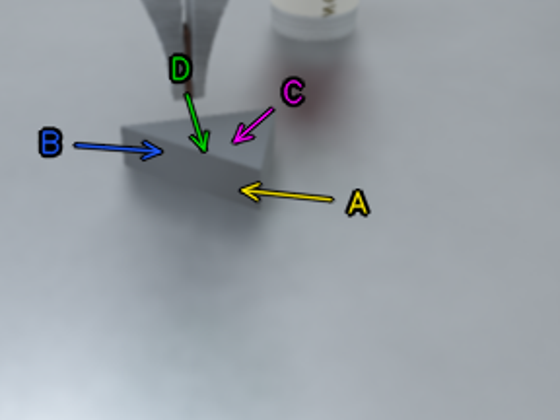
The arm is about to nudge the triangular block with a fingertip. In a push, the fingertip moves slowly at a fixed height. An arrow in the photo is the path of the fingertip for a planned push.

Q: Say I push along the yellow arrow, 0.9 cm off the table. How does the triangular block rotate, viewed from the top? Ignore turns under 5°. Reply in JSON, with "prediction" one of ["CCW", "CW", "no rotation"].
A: {"prediction": "CW"}
